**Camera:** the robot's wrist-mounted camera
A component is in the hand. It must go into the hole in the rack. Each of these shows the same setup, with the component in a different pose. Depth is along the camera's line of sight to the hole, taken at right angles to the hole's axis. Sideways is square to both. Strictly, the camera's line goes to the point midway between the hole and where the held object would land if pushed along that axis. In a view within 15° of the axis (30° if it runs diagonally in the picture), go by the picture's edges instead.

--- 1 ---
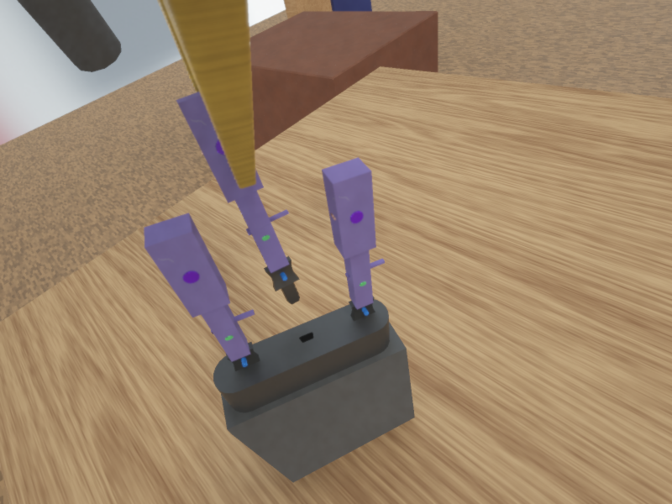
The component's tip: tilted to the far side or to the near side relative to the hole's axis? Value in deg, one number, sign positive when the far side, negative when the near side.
-11
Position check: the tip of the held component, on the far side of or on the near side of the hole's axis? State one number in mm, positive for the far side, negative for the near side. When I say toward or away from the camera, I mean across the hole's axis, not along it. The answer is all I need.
8.0
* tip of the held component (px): (294, 301)

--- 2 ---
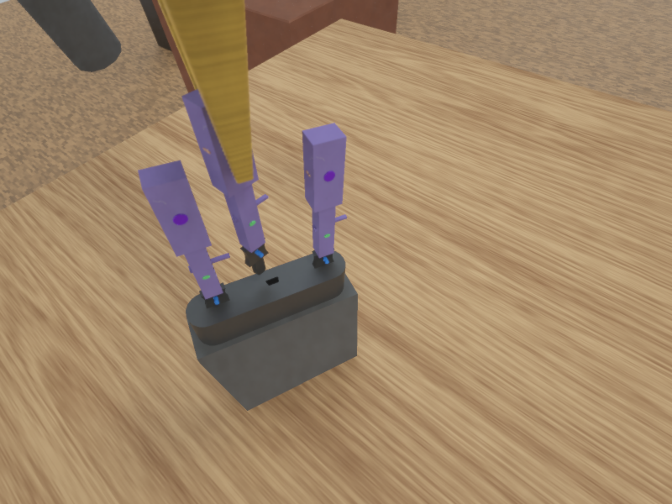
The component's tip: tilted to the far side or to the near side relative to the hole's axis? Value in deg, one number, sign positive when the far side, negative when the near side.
-1
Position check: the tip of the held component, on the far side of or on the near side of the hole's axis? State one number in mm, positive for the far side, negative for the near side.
-0.4
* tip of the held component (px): (260, 271)

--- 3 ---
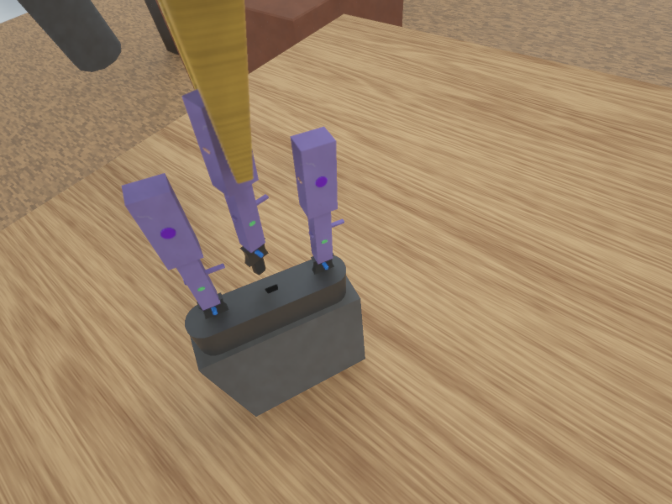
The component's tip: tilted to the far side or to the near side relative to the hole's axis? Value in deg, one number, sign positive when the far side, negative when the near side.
0
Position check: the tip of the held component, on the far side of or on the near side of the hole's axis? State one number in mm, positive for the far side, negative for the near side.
4.1
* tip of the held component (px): (260, 271)

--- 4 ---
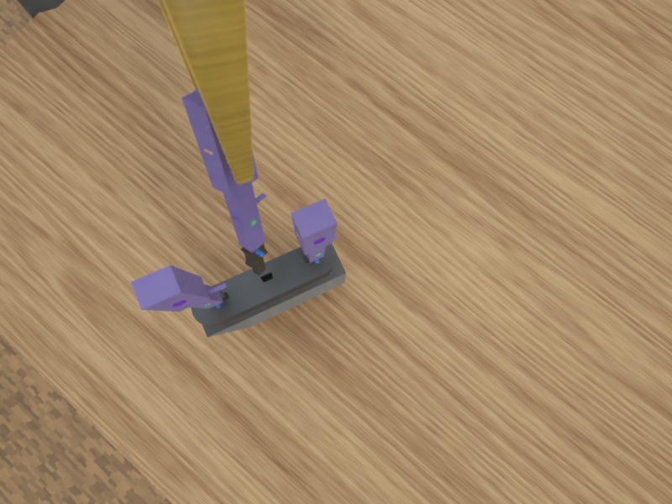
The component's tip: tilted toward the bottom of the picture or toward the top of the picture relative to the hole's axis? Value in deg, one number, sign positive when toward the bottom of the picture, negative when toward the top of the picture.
28
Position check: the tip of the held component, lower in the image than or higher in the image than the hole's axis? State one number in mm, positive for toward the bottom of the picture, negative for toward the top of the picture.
0.0
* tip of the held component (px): (260, 271)

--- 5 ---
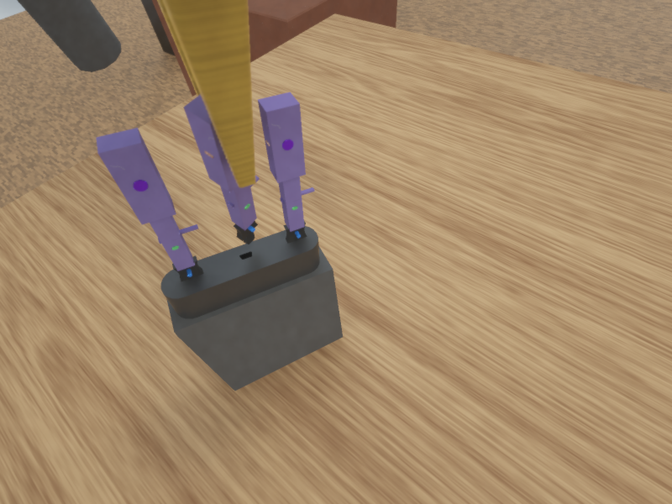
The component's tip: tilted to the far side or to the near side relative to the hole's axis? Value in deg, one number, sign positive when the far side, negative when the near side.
15
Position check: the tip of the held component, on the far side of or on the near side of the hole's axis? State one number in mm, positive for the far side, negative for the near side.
1.4
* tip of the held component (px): (250, 240)

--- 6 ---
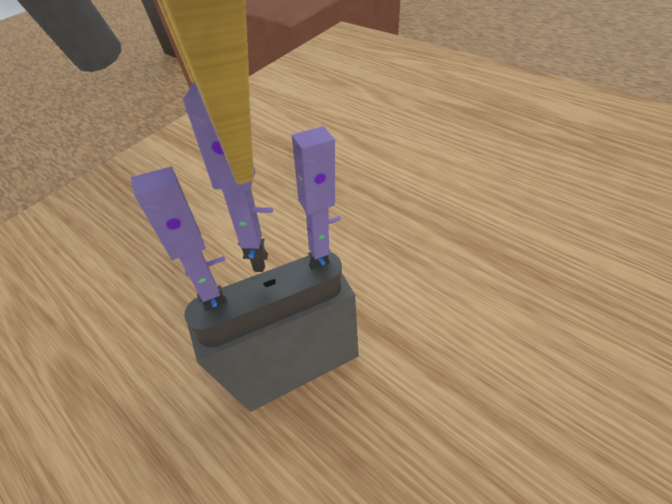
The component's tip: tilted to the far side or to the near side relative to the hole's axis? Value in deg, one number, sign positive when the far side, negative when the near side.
0
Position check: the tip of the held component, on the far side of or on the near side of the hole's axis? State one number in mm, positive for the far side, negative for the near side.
-0.3
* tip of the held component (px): (259, 270)

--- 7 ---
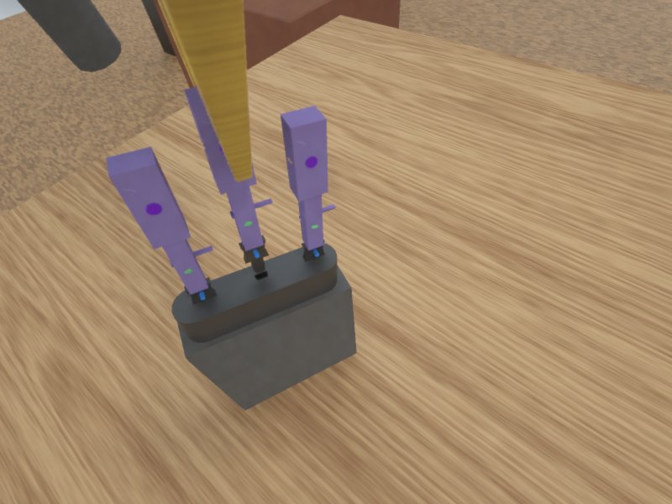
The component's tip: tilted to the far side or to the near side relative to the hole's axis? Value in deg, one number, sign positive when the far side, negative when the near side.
0
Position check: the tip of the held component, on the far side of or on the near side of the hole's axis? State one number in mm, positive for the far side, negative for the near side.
0.0
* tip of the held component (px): (260, 270)

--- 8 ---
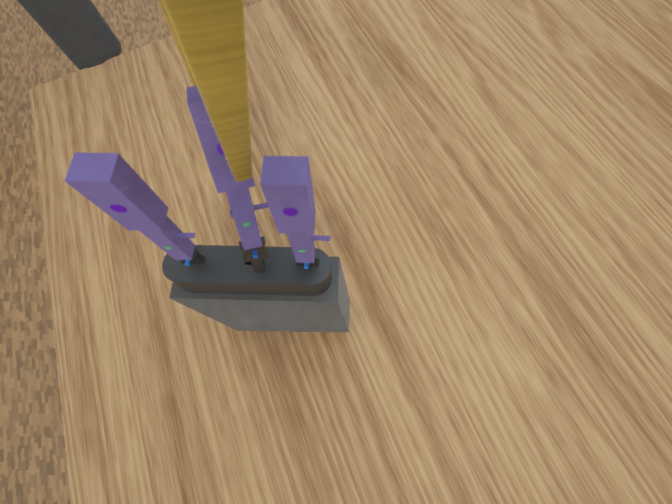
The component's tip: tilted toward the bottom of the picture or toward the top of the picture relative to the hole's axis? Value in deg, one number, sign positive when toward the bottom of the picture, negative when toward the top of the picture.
17
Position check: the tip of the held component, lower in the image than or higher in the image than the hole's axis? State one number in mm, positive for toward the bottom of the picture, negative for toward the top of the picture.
4.6
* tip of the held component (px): (260, 270)
